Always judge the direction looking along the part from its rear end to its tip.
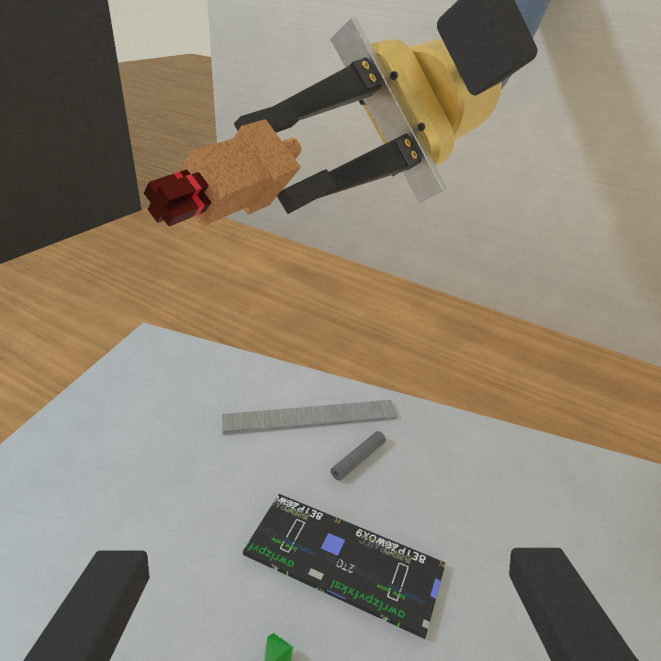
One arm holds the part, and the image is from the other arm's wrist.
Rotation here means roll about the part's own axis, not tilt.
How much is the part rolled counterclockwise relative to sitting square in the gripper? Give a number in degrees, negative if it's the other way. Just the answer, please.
-10
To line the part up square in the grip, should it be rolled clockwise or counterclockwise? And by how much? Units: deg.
10° counterclockwise
